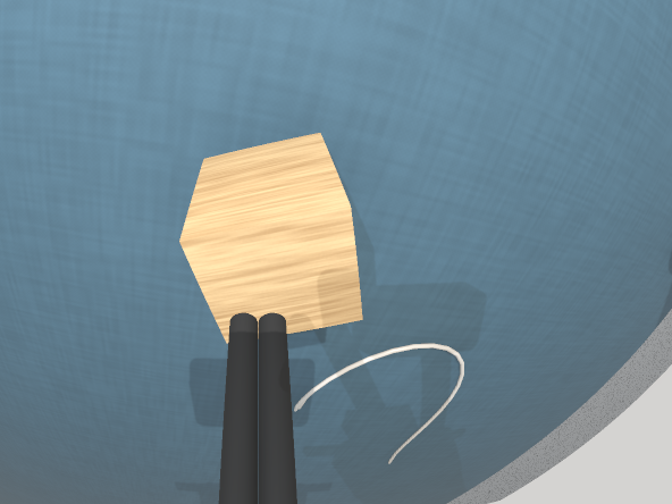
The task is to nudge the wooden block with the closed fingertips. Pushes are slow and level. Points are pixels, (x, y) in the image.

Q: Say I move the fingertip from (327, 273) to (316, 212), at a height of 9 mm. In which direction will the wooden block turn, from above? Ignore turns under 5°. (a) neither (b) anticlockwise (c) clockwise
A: b

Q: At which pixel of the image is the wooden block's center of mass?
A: (276, 232)

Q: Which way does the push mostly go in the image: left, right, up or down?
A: up
